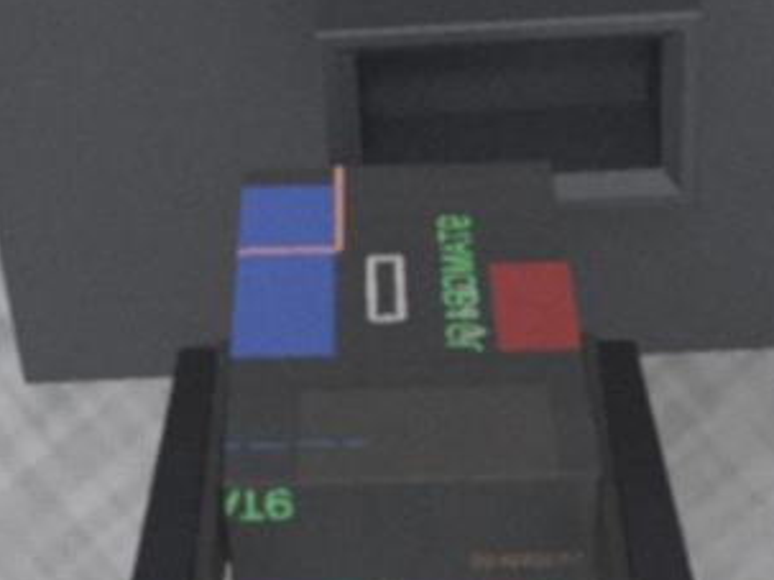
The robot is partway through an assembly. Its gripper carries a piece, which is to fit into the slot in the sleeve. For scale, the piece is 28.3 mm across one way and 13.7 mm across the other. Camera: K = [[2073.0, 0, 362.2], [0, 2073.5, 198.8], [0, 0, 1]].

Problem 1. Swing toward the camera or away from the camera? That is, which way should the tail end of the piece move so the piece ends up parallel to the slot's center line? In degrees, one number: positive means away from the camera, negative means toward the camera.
0
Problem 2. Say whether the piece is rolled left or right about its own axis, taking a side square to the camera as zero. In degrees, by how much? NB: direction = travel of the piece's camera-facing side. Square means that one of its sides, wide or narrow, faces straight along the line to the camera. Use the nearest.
Right, 1°
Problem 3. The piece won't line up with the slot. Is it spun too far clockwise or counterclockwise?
It's spun 2° too far clockwise.
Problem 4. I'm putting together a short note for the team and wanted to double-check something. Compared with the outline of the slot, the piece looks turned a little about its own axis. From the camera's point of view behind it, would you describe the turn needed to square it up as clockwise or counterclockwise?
Counterclockwise
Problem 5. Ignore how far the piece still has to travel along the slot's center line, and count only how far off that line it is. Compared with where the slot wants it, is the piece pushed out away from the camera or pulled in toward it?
Pushed out
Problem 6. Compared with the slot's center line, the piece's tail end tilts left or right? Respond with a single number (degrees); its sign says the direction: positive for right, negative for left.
1
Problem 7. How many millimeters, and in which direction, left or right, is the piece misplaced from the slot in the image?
11.3 mm, left
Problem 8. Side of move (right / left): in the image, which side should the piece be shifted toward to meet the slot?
Right
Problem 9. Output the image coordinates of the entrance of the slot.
(511, 123)
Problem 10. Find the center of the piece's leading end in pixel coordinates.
(398, 225)
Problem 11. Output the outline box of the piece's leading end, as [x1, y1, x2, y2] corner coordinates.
[244, 159, 549, 289]
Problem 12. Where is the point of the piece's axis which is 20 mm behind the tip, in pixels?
(404, 353)
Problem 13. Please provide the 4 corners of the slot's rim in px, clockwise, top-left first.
(354, 65), (665, 48), (663, 178), (364, 194)
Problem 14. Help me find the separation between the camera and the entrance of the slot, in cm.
19.8 cm
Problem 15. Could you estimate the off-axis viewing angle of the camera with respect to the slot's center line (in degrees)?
31°
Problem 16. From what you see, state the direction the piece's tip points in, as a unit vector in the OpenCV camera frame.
[-0.01, -0.54, 0.84]
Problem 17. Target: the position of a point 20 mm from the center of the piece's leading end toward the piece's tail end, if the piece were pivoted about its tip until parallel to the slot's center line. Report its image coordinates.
(399, 354)
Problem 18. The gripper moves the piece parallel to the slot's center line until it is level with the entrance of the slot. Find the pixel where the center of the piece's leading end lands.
(397, 184)
